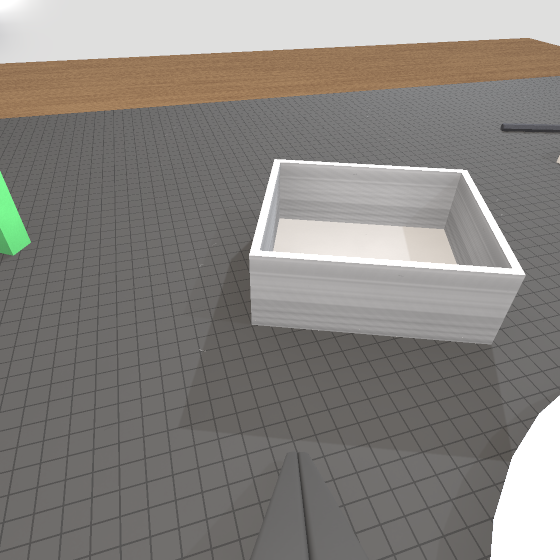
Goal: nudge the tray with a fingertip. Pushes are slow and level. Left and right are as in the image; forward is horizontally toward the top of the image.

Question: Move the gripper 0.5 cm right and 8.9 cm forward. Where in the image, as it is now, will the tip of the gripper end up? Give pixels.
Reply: (300, 293)

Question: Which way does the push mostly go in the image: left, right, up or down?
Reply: up

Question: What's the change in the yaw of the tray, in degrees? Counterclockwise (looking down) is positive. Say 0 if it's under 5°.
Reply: -10
